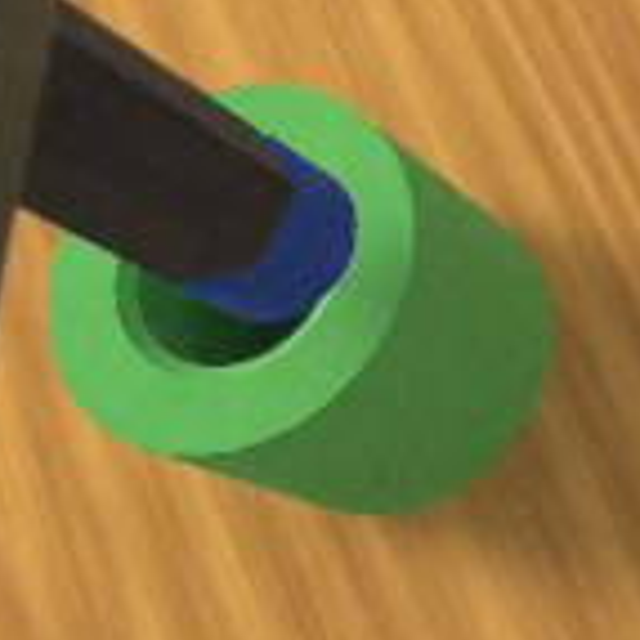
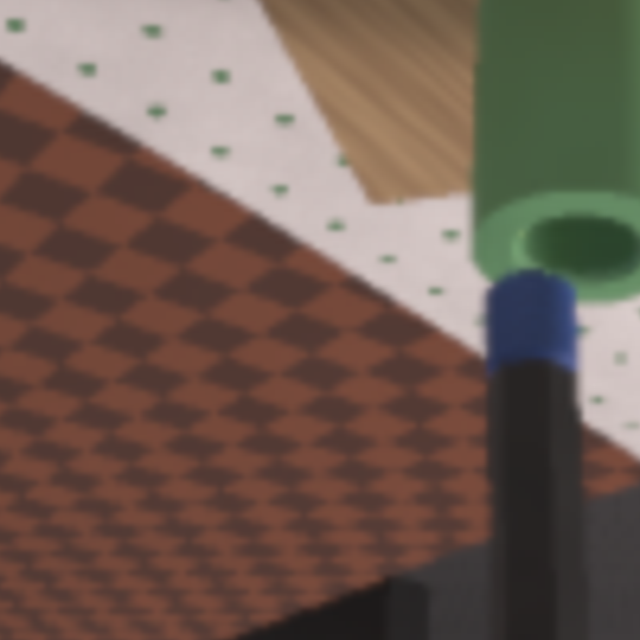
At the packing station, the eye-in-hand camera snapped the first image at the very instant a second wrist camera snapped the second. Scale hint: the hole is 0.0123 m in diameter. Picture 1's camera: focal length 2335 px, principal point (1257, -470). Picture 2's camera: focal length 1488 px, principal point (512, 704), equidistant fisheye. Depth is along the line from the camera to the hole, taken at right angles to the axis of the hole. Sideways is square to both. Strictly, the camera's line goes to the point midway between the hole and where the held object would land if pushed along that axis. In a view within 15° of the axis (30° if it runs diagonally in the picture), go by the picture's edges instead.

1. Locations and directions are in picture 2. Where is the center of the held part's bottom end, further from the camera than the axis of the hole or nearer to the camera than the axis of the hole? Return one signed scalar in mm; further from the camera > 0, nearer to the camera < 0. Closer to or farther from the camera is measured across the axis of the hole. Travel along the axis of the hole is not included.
-0.2
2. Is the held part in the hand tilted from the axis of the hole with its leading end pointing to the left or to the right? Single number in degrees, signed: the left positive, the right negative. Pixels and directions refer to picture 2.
2
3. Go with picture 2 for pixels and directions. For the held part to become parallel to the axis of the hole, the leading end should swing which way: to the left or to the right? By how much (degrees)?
Right, 2°
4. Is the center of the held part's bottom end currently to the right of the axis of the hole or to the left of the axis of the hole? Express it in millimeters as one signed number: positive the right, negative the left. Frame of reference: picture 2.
-5.1
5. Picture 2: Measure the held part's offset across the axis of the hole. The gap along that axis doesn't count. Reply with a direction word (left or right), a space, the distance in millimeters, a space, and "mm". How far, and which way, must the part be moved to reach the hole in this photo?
right 5.1 mm
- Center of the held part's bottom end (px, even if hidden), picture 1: (286, 246)
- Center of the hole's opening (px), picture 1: (230, 262)
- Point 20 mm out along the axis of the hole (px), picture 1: (89, 187)
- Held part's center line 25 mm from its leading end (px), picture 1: (95, 134)
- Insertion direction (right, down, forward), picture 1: [0.00, 0.48, 0.88]
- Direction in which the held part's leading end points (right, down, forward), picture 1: [0.04, 0.50, 0.87]
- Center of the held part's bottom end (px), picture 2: (530, 286)
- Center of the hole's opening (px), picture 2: (580, 251)
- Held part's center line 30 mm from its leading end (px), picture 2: (537, 566)
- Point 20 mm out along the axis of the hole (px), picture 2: (581, 426)
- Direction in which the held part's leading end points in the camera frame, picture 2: [-0.02, -0.97, 0.22]
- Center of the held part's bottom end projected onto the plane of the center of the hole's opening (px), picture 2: (530, 250)
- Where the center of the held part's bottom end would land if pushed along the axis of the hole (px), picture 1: (311, 261)
